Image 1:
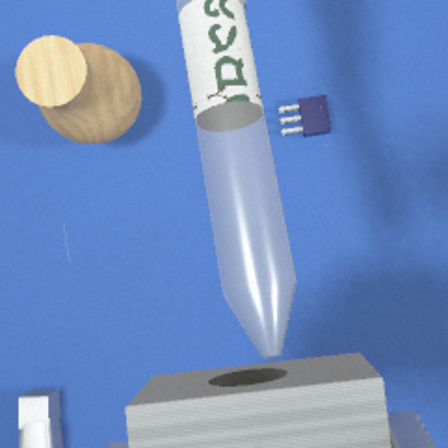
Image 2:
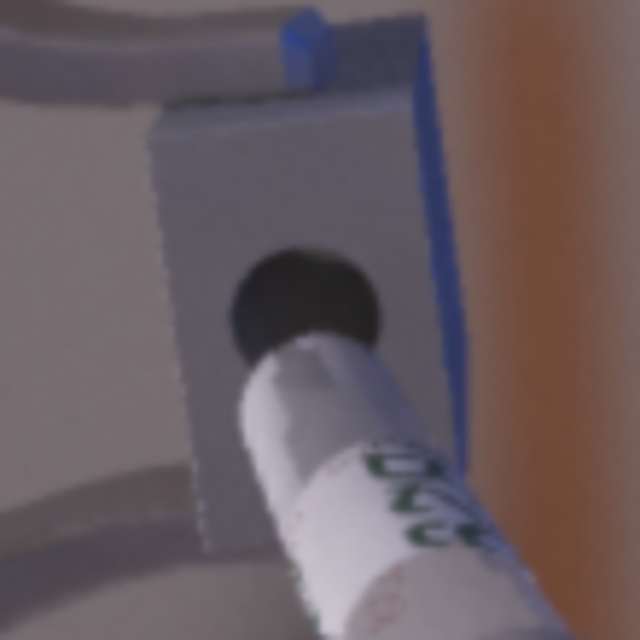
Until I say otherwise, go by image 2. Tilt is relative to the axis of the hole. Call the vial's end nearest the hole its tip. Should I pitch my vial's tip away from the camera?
No.
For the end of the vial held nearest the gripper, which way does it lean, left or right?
right
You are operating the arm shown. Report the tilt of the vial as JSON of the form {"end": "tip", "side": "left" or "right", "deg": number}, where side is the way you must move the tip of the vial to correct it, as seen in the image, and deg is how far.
{"end": "tip", "side": "right", "deg": 10}
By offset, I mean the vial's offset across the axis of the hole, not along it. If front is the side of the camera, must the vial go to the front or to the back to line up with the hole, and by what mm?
To the front, 4.2 mm.
